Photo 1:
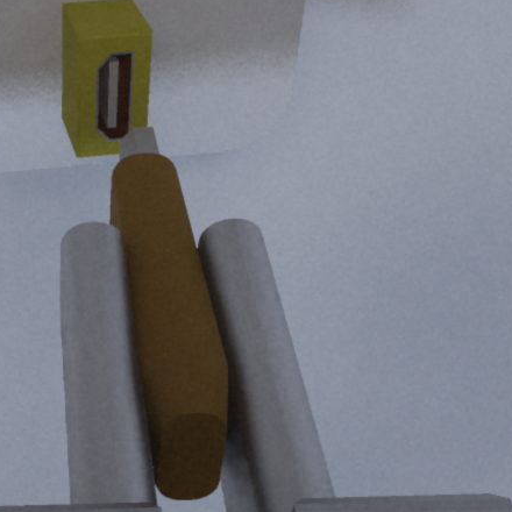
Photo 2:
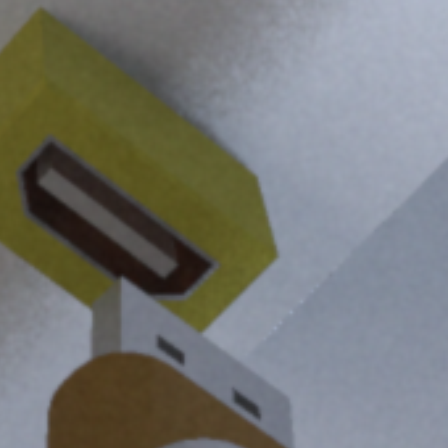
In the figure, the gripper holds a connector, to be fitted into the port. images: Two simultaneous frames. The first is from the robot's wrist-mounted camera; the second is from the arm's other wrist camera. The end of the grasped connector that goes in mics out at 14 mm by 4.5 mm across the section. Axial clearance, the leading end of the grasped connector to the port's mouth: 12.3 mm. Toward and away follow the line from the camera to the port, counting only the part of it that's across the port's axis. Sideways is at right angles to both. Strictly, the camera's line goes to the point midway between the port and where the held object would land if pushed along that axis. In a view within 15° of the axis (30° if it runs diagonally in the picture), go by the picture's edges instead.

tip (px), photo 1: (134, 168)
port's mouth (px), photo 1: (114, 97)
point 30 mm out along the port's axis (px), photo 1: (168, 209)
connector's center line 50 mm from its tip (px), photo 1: (189, 452)
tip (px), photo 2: (182, 357)
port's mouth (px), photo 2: (108, 229)
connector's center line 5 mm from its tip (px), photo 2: (183, 406)
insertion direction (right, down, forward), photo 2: [0.04, -0.49, 0.87]
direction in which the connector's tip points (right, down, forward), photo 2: [0.09, -0.59, 0.80]
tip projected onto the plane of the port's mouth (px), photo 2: (167, 268)
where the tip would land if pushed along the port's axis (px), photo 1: (114, 126)

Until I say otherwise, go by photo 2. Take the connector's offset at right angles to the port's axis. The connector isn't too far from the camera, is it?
Yes, it is.

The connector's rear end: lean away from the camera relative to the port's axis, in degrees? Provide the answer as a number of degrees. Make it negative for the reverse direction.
6.6

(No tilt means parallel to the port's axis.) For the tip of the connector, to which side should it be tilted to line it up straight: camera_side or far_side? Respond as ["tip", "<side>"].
["tip", "far_side"]

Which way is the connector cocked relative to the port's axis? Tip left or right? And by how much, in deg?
right, 4.5 deg

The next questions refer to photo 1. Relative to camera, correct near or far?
Near
